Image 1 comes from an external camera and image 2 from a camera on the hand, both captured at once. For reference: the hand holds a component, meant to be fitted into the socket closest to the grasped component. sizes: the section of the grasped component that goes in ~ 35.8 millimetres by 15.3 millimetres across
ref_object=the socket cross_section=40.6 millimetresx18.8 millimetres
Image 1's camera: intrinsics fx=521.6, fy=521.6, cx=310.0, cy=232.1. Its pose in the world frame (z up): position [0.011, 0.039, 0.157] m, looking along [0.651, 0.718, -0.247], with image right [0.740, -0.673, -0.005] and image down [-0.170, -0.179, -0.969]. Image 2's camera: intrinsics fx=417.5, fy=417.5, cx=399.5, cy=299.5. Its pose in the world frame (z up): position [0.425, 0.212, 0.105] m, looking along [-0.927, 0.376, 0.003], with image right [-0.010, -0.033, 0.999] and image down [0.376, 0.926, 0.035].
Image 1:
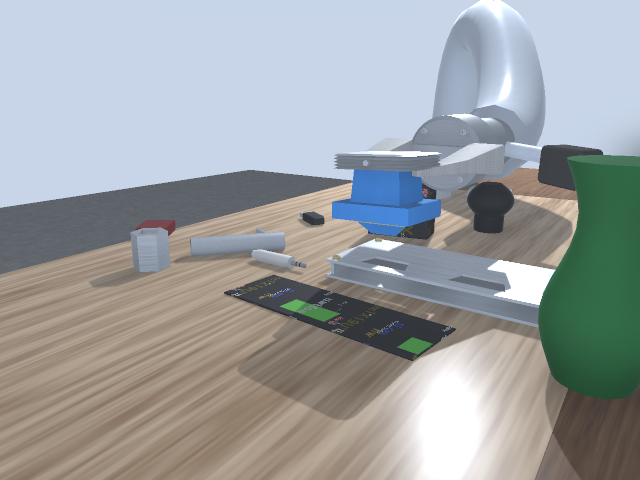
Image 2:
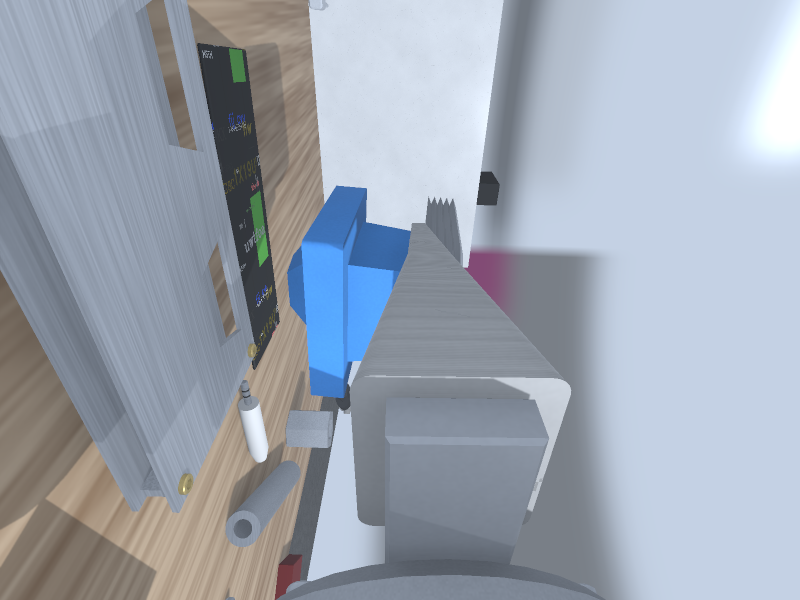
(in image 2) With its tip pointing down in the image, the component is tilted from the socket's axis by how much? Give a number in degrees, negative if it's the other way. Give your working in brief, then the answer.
Tip at (291, 283)
30 mm back along its center line: (375, 291)
If it were straight, that would be at (376, 286)
The difference has a component of 4.7 px down in the image
At about 2.81 px/mm, that's 4.7 / 2.81 = 1.7 mm
Its rear end leans asin(1.7 / 30) = 3° that way, so its tip points up in the image
So: -3
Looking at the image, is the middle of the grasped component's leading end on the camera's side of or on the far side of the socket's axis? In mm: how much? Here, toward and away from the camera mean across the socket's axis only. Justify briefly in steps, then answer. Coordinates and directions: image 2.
Image 2: tip at (291, 283), socket at (222, 298)
Image 1: tip at (386, 233), socket at (385, 262)
Let g be the gap along the axis, d the offset away from image 2's camera, and s the offset downward in image 2
s ≈ -6.1 mm
In image 2 it looks 22.5 mm out along the axis: 0.92 g + 0.39 d + 0.01 s = 22.5
In image 1 it looks -0.1 mm across the axis (right is positive): -0.87 d - 0.49 s = -0.1
Solving: g = 23.0 mm, d = 3.6 mm
So: far side, 3.6 mm
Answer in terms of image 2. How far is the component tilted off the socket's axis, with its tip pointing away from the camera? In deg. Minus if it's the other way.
+1
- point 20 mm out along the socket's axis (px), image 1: (386, 235)
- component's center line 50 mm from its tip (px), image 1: (387, 161)
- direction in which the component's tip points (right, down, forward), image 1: [0.01, 0.98, 0.19]
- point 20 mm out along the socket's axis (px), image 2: (280, 300)
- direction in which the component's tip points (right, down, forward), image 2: [-1.00, -0.09, 0.01]
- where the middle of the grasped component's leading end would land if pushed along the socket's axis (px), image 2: (227, 281)
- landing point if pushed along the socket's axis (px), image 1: (385, 265)
